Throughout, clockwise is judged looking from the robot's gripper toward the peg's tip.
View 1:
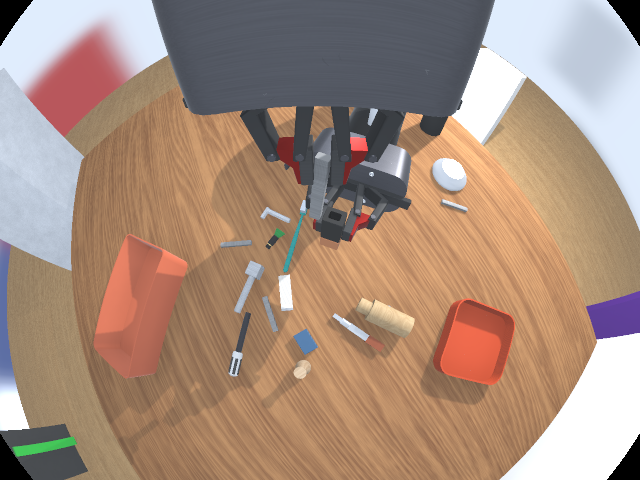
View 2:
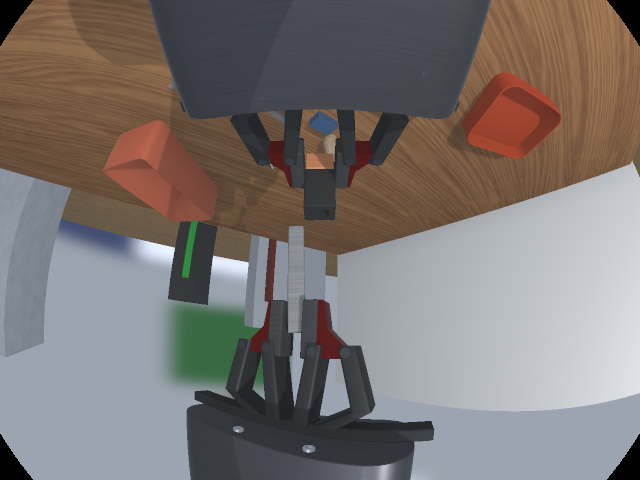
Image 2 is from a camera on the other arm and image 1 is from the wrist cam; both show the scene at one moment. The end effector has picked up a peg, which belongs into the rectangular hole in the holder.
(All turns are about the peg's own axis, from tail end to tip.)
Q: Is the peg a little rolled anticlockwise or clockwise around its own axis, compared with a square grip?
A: clockwise
